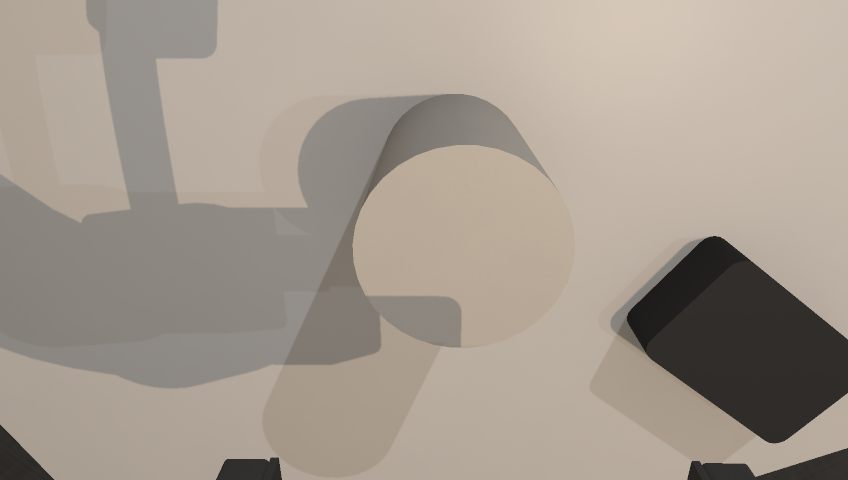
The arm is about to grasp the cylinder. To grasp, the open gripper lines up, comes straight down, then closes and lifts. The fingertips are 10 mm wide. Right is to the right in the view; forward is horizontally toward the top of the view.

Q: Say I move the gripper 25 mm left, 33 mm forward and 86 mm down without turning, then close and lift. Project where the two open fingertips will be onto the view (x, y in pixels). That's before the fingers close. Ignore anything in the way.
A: (263, 198) and (520, 197)

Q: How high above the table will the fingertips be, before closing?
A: 35 mm

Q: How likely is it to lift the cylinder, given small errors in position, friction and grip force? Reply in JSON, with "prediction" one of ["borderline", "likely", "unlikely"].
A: {"prediction": "unlikely"}
